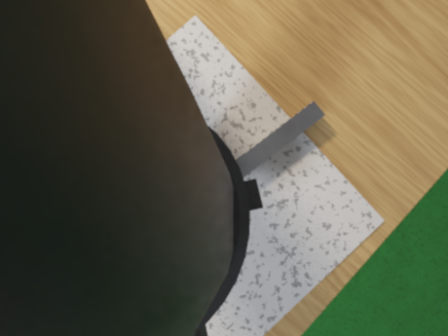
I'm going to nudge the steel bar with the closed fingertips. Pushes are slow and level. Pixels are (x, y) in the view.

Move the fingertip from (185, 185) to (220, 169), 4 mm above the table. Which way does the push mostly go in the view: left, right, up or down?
right

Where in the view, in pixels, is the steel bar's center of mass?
(266, 147)

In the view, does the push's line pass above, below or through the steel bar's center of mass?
Through it

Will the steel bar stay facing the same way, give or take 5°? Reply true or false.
true
